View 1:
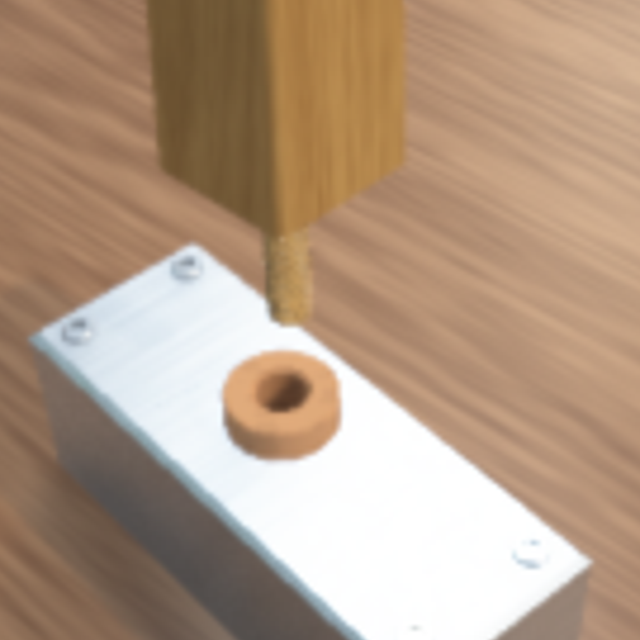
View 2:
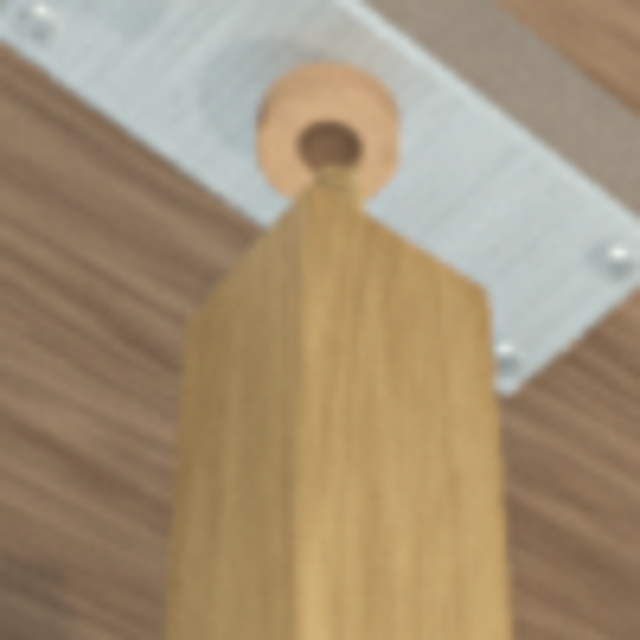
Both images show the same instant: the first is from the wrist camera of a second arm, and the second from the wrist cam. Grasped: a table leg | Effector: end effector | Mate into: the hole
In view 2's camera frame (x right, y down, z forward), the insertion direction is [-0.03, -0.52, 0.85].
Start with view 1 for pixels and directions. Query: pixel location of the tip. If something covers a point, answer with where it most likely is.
(289,313)

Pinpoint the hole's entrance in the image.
(281,389)

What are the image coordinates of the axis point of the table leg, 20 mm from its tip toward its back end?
(283,188)

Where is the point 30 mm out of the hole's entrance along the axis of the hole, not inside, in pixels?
(268,219)

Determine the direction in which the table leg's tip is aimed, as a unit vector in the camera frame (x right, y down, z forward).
[0.03, 0.71, 0.70]

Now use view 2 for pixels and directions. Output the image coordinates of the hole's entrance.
(328,151)

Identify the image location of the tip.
(337,188)

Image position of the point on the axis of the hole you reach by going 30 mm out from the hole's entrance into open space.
(324,316)

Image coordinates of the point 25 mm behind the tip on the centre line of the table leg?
(336,323)

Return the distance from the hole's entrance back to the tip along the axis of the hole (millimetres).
11.6

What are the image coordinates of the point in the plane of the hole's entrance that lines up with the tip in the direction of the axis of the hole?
(338,129)

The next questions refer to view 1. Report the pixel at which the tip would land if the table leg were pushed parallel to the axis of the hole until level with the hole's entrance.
(293,375)

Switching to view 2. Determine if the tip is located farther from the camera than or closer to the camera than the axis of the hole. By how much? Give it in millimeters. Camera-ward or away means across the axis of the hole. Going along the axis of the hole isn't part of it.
2.9 mm closer

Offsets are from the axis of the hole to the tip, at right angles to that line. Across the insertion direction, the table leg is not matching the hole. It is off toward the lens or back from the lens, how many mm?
Toward the lens, 2.9 mm.

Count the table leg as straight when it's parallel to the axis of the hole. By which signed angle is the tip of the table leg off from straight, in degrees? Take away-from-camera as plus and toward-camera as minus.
+3°

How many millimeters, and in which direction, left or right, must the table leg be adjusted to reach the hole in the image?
1.1 mm, left

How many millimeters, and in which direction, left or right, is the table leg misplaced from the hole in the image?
1.1 mm, right

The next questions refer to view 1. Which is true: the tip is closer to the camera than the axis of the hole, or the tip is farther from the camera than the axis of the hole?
Farther
